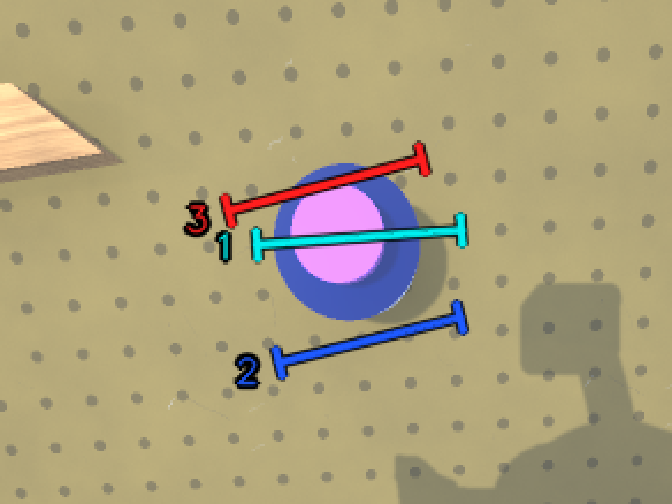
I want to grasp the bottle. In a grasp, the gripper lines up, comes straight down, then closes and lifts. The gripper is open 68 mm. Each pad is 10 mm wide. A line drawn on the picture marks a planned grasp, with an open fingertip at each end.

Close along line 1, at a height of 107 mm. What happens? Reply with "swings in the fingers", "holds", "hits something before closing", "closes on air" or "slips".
holds
